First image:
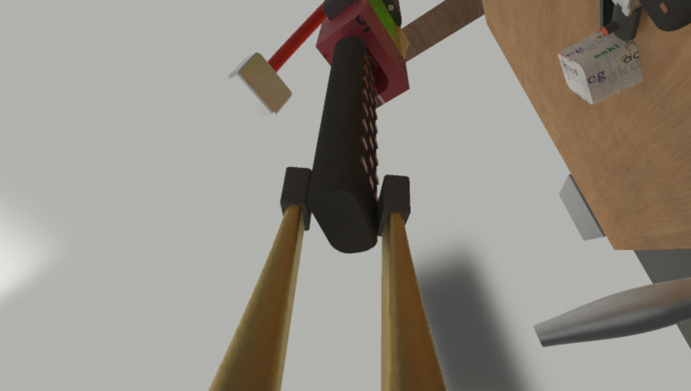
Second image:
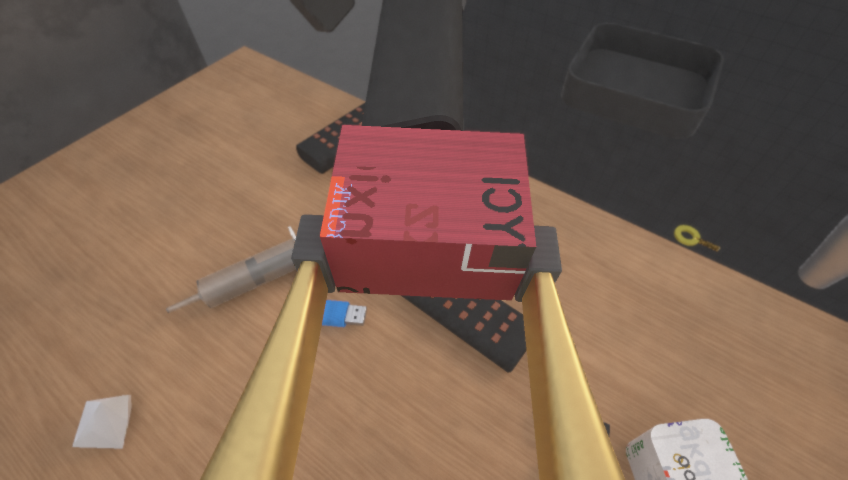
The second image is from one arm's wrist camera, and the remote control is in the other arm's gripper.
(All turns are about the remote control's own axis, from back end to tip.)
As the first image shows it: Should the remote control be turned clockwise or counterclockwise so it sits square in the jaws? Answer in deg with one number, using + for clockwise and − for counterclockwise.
22

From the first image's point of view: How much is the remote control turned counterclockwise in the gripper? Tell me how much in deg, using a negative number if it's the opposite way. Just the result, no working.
22

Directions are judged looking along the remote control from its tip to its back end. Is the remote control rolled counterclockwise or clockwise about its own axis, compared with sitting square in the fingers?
Clockwise

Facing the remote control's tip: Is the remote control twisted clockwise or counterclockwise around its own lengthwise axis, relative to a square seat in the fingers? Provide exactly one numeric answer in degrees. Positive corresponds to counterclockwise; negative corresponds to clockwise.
-22

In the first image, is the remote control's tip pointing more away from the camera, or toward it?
Away
